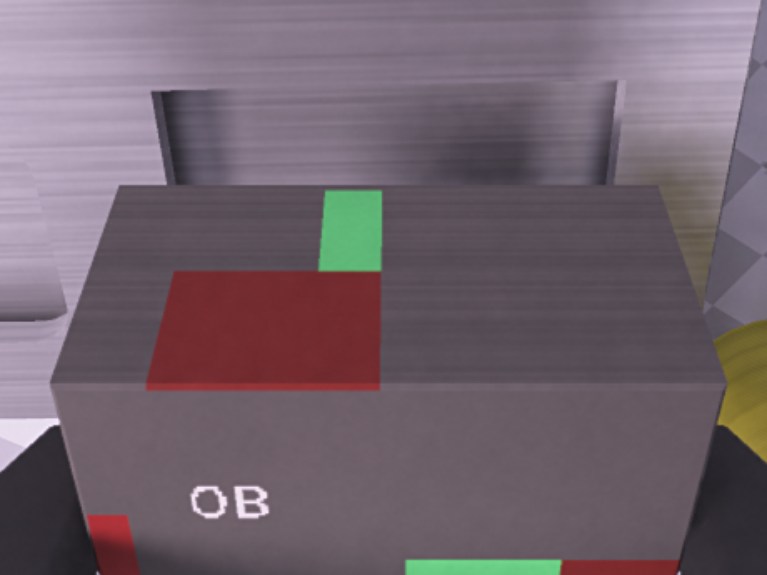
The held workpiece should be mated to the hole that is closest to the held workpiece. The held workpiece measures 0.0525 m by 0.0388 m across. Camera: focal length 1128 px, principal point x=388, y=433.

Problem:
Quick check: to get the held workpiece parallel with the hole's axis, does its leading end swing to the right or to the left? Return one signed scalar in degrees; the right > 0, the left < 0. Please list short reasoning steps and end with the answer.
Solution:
Leading end at x=388, y=340
30 mm back along its center line: x=388, y=544
If it were straight, that would be at x=388, y=542
The difference has a component of 0.4 px to the right
At about 11.2 px/mm, that's 0.4 / 11.2 = 0.0 mm
Its tail end leans asin(0.0 / 30) = 0° that way
Final answer: 0
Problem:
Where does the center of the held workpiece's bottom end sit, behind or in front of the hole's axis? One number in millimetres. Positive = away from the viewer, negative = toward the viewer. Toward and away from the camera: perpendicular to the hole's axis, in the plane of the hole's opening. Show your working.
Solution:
Leading end at x=388, y=340, hole at x=391, y=239
Gap along the axis ≈ 23.0 mm
Pushed straight in, it lands at x=388, y=230
Its miss has a component of 8.8 px toward the viewer
Scale that way ≈ 6.94 px/mm
Offset = 8.8 / 6.94 = 1.3 mm
Final answer: -1.3
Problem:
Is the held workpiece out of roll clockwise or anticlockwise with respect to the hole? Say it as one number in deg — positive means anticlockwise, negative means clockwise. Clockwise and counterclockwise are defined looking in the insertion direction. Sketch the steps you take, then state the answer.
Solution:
Across its leading end, its midline runs from x=148, y=340 to x=628, y=340
Matched to the hole, that would run from x=149, y=345 to x=629, y=336
So it's rolled about 1° clockwise
Final answer: -1
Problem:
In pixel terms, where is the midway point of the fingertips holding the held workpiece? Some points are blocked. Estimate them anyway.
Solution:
x=388, y=440
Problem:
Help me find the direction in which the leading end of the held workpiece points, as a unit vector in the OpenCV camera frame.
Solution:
[0.00, -0.67, 0.74]
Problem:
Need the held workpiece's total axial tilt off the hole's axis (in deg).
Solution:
1
